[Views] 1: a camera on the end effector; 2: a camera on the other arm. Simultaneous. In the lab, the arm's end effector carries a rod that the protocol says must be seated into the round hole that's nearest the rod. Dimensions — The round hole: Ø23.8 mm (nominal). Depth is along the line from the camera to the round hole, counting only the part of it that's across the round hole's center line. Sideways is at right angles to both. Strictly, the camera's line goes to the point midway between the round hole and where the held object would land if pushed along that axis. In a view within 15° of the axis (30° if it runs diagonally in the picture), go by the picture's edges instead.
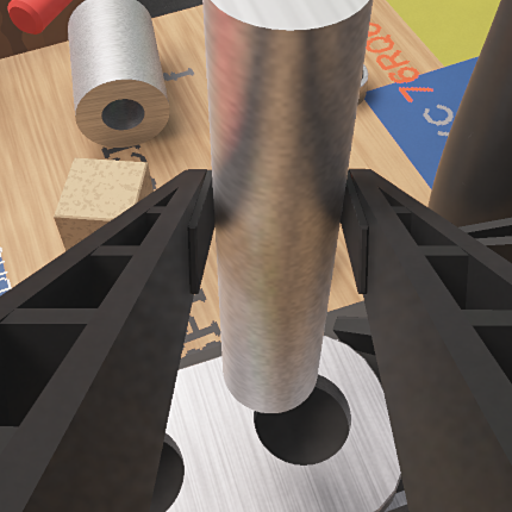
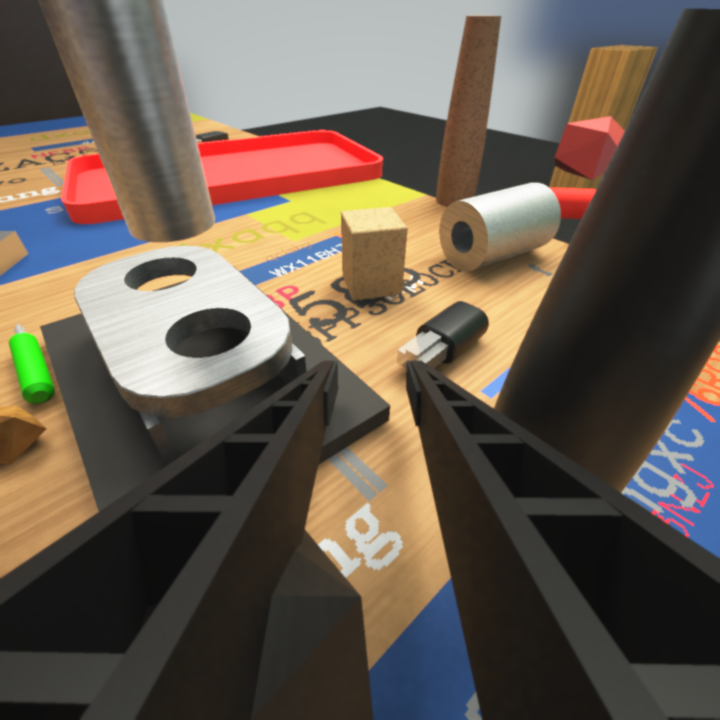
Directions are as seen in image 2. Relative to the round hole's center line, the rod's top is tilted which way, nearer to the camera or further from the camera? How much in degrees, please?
Nearer, 2°
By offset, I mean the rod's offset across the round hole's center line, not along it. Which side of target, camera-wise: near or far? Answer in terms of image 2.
Far.
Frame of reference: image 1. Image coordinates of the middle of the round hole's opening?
[302, 416]
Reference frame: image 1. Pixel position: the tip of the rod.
[270, 367]
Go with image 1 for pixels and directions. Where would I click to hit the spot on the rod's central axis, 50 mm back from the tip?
[276, 227]
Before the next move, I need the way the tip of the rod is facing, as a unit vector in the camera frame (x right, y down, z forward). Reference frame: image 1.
[-0.01, 0.66, 0.75]
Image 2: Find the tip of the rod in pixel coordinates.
[173, 223]
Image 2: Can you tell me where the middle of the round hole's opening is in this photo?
[209, 330]
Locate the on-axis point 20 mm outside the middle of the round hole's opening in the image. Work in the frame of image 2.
[190, 268]
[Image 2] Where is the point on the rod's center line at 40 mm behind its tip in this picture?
[108, 15]
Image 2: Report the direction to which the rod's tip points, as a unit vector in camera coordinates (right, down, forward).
[-0.02, 0.73, 0.68]
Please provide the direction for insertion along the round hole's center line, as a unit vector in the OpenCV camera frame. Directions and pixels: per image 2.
[-0.01, 0.75, 0.66]
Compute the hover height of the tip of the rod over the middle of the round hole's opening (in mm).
28.8 mm
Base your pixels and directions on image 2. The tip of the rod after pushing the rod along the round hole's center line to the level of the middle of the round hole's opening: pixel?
[202, 317]
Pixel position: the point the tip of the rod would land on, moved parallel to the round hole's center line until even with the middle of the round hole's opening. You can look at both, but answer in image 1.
[271, 422]
